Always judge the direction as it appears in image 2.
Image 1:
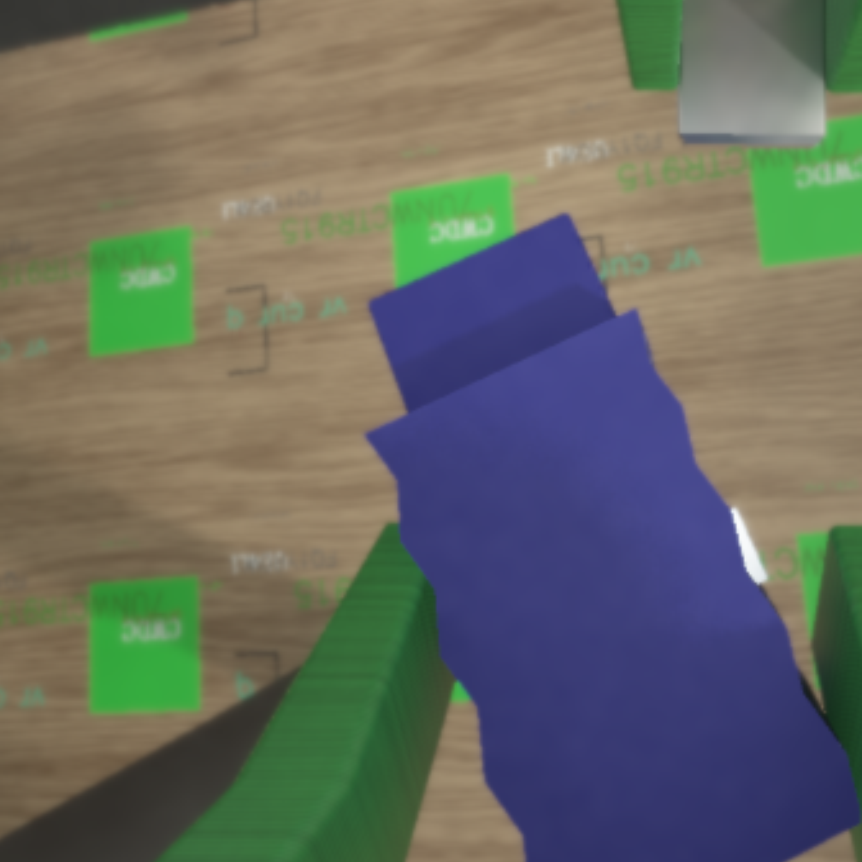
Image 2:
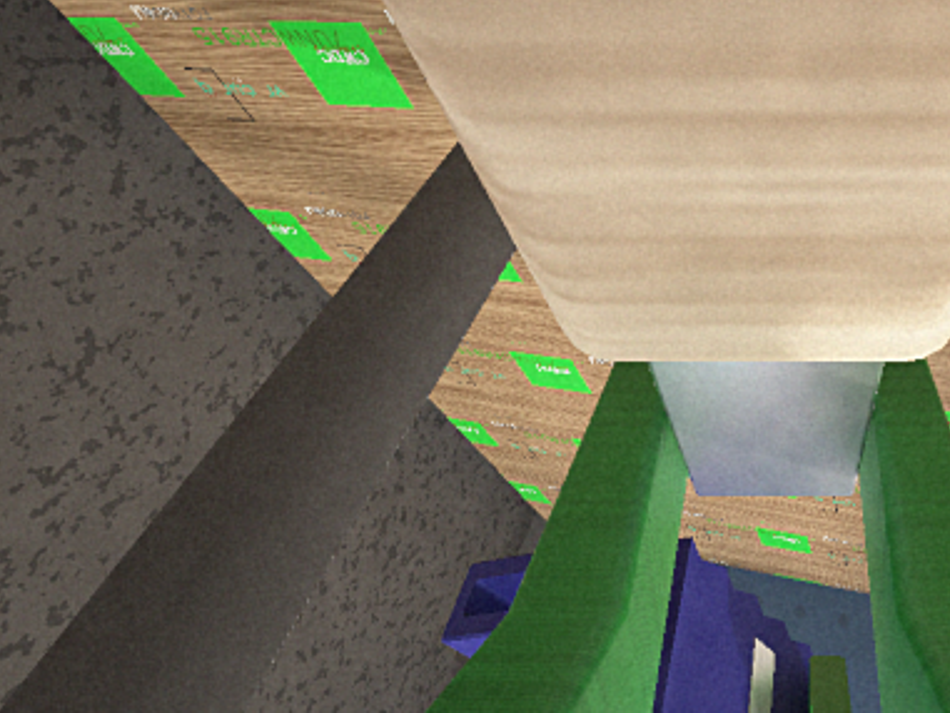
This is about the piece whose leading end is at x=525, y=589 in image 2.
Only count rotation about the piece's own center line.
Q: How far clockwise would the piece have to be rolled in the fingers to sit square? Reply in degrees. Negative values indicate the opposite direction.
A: -3.1
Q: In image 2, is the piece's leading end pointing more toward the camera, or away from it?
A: toward
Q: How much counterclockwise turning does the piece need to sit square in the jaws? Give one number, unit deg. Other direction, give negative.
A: +3.1
